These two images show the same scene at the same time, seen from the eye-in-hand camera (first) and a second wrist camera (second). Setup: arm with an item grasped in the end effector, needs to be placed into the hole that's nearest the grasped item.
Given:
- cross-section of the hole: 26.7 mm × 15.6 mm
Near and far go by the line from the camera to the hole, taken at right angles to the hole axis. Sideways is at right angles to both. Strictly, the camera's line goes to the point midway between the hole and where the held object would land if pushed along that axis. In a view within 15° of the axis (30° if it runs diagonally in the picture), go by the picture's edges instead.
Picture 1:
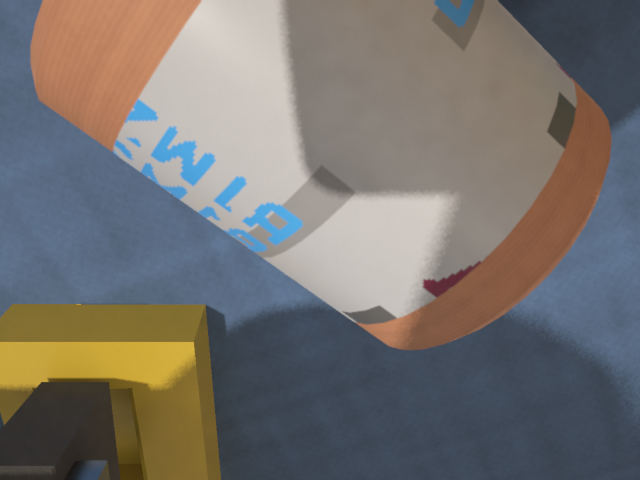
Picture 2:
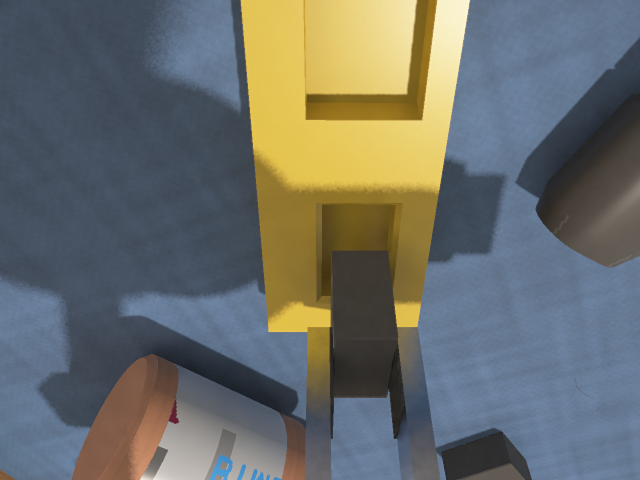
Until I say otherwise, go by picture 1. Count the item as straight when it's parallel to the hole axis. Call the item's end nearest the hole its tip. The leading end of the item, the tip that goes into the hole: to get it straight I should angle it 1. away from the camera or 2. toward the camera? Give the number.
2
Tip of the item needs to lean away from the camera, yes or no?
No
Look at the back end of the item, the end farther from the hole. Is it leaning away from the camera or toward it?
Toward it
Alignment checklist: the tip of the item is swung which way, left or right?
right
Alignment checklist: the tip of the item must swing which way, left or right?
left
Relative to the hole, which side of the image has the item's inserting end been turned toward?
Right
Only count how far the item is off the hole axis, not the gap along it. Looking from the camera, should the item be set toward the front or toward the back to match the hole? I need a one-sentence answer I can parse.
It should be set toward the back.
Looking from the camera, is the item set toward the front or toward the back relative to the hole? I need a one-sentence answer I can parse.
It is set toward the front.
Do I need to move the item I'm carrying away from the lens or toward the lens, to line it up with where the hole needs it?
I need to move it away from the lens.
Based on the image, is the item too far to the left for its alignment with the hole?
Yes
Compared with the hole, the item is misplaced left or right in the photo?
Left
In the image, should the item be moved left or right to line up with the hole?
Right
